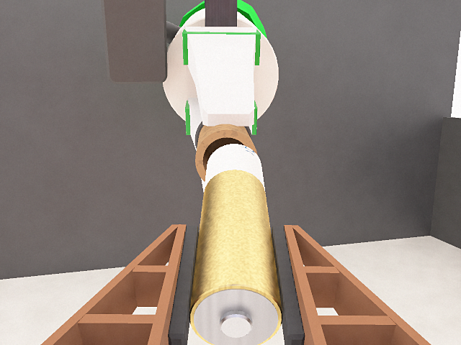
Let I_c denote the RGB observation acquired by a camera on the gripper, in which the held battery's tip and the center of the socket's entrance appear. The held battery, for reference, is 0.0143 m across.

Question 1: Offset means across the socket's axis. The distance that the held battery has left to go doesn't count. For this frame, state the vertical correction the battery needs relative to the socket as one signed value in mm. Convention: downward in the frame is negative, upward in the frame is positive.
-3.0 mm
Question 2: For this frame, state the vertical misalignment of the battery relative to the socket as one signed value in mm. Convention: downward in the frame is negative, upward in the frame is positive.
+3.0 mm
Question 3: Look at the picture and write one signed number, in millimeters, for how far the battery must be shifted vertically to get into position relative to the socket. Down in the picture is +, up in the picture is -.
+3.0 mm
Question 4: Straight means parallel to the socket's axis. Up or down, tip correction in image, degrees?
Down 13°
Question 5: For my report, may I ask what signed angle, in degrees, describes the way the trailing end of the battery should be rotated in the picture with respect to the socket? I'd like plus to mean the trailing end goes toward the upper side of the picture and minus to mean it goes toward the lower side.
+13°
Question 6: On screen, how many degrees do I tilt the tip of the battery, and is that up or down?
13°, down
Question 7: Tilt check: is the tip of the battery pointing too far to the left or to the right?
right
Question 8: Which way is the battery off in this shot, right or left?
It's off to the right.
